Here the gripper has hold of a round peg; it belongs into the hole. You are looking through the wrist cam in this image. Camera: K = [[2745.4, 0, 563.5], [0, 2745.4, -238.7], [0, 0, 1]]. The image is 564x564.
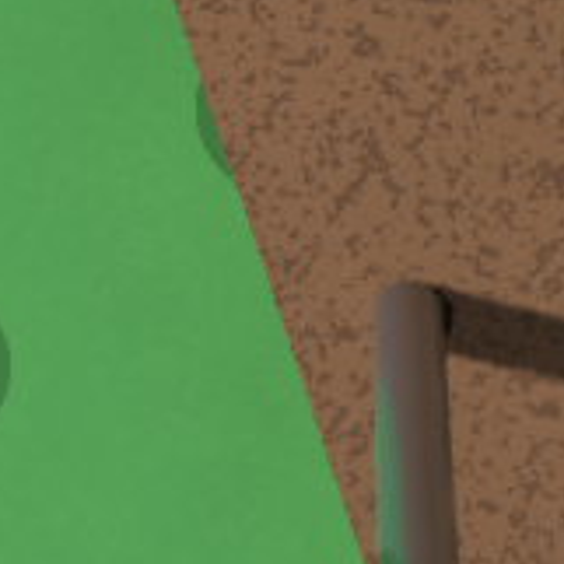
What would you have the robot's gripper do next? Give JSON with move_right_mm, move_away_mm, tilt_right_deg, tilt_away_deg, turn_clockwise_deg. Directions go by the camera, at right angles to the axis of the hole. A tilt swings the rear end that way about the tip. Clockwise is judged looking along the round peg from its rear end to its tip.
{"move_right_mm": 0.4, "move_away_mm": 0.6, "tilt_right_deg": 0, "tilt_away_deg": 0, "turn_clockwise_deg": 0}
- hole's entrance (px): (413, 318)
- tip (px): (407, 311)
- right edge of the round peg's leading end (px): (442, 309)
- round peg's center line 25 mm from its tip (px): (417, 520)
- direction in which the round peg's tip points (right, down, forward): [-0.08, -0.30, 0.95]
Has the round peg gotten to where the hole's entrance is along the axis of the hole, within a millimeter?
yes
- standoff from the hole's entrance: 0.1 mm
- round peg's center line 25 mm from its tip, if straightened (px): (417, 520)
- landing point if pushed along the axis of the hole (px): (407, 310)
